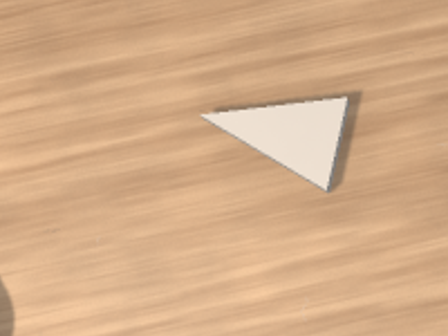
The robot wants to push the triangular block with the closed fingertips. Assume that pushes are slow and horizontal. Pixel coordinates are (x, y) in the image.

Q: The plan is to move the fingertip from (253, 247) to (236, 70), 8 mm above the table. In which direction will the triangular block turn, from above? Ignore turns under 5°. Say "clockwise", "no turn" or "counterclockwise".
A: clockwise
